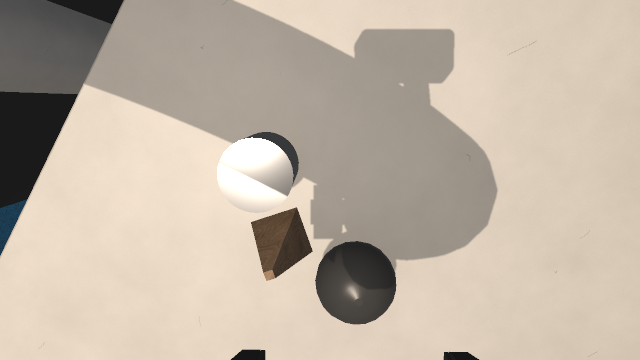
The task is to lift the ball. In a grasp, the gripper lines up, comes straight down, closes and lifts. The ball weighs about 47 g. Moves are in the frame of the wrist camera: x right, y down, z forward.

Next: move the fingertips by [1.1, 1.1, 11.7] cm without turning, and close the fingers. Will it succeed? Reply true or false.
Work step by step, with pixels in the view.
Open fingertips: [307, 290] and [401, 290]
Their height above the table: 3.3 cm
Way in: clear.
The fingers overlap it by 2.0 cm from their tips.
Width at the pads: 5.0 cm
Once gripped, the pads press on it about 10° from head-on.
Weight: about 47 g
Center of mass: [355, 281], 0.3 cm horizontally from the middle of where it's gripped
The pads can hold that.
Answer: true
